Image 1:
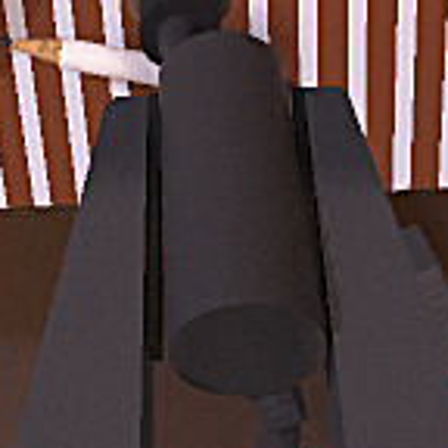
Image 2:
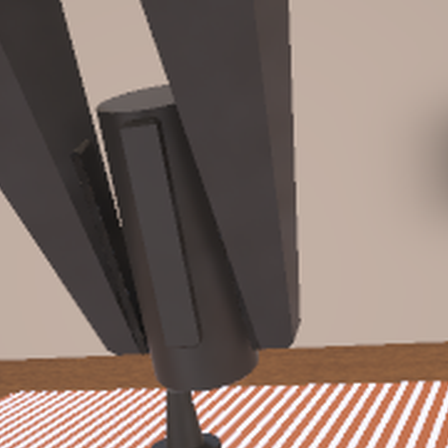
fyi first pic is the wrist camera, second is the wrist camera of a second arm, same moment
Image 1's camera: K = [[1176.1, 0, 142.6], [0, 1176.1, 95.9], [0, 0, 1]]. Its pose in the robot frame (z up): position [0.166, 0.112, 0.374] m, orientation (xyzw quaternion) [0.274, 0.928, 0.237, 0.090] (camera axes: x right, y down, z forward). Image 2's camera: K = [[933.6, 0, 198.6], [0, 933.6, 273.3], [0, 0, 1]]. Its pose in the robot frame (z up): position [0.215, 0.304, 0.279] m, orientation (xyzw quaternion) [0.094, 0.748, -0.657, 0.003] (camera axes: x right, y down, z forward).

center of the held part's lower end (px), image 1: [221, 77]
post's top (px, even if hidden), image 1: [178, 66]
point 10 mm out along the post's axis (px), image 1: [177, 106]
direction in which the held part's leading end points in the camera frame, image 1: [-0.01, -0.68, 0.74]
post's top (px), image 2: [177, 388]
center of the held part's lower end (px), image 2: [207, 366]
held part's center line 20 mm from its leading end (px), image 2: [182, 239]
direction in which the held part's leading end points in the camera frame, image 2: [0.18, 0.92, 0.36]
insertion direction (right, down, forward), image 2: [0.13, 0.98, 0.14]
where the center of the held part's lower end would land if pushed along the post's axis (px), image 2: [210, 387]
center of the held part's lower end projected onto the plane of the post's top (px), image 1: [220, 65]

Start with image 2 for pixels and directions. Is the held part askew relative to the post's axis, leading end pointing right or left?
right

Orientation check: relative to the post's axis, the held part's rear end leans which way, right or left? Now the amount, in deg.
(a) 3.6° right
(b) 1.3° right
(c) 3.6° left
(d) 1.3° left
c

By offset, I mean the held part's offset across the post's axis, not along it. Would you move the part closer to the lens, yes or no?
No

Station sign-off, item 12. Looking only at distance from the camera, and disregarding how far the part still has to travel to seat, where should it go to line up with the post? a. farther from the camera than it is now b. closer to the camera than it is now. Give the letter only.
a

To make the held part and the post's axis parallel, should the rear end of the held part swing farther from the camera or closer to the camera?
farther

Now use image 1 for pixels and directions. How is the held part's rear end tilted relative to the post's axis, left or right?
right

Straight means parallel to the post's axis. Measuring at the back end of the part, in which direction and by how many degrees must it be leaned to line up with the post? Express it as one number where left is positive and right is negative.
+2.5°
